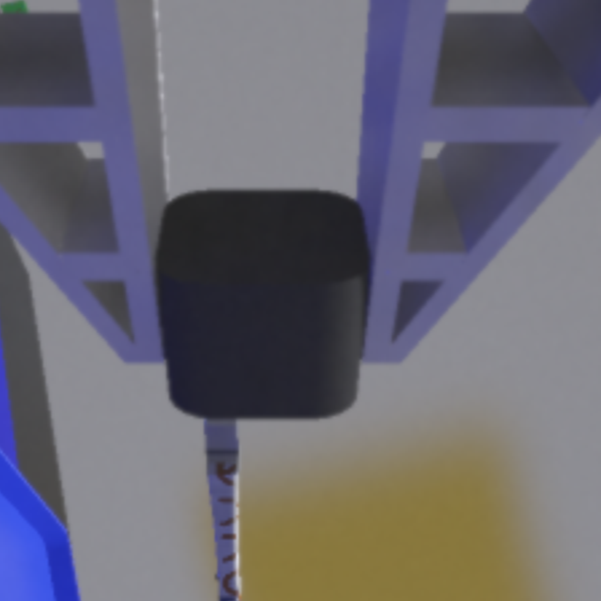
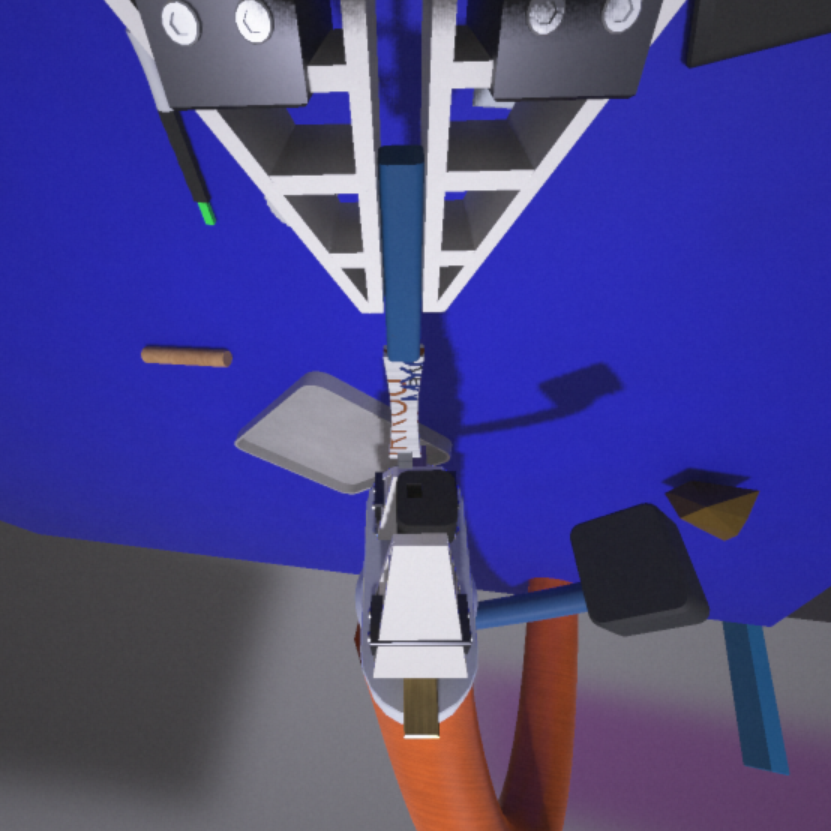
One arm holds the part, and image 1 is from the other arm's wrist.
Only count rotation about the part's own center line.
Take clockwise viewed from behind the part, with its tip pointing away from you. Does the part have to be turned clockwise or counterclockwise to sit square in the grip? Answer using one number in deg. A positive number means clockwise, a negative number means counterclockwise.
0
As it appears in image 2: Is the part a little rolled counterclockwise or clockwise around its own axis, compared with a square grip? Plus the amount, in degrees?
0°
